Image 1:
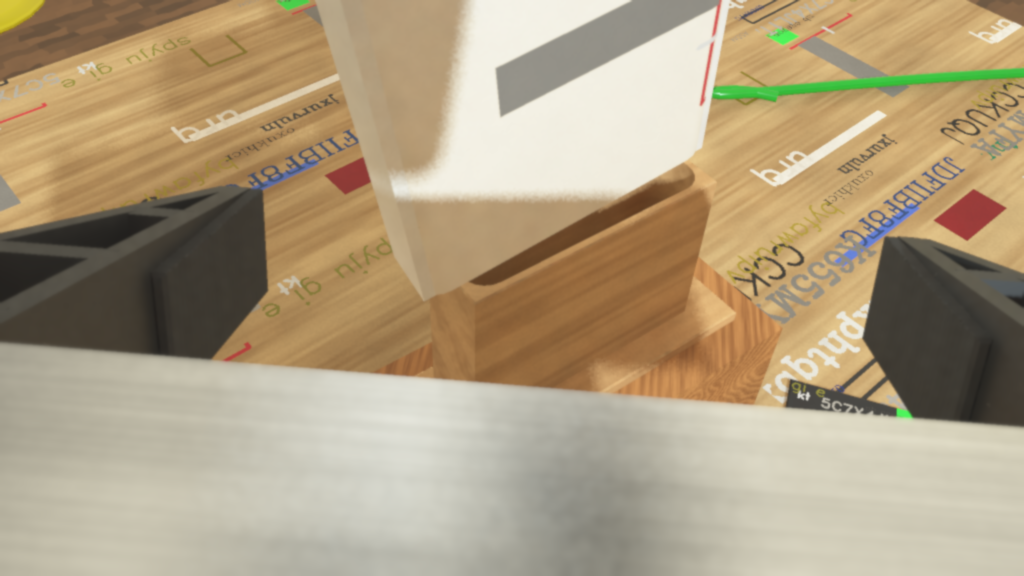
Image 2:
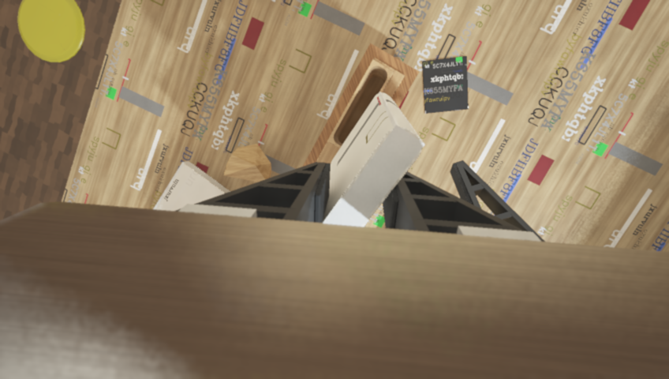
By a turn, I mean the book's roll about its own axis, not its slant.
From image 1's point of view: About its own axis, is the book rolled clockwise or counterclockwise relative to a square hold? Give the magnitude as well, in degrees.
clockwise, 30 deg
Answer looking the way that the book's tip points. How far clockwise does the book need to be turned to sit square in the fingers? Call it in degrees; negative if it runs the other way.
-30
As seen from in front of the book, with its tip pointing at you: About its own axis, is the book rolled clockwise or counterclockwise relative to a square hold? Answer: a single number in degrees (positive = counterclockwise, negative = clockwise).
+30
